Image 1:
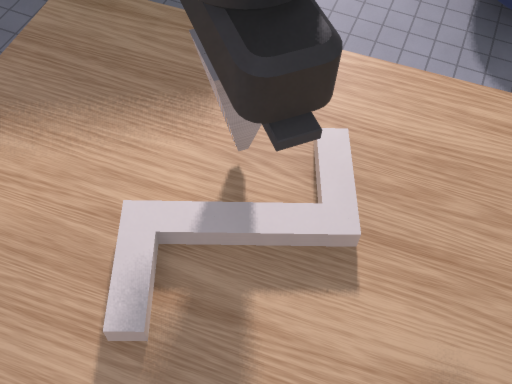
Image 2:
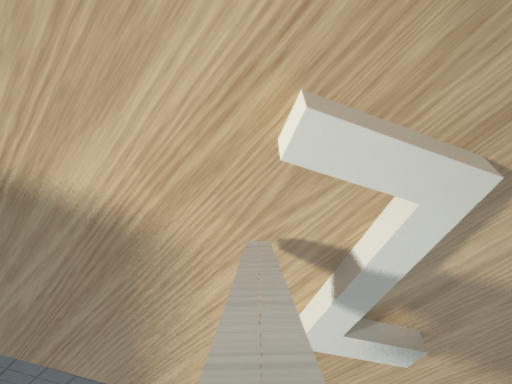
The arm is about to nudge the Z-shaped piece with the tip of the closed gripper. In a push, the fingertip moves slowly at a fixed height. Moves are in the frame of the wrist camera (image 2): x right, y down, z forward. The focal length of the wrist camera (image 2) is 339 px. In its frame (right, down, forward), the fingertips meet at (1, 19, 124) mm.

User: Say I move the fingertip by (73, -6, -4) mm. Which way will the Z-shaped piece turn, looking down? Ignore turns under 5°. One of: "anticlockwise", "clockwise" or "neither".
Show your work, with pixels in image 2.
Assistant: The push goes from (258, 244) to (465, 228).
In image 2, it goes mostly right.
The center of mass is at (370, 270).
The push's line passes above the center of mass.
Pushing right, above the center of mass, turns it clockwise.
Answer: clockwise

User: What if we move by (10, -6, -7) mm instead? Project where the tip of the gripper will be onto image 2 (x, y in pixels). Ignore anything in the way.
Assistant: (286, 231)

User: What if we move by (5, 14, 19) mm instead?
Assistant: (269, 271)

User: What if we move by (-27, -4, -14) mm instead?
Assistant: (174, 239)

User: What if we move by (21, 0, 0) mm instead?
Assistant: (314, 244)

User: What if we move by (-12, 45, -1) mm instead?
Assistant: (224, 368)
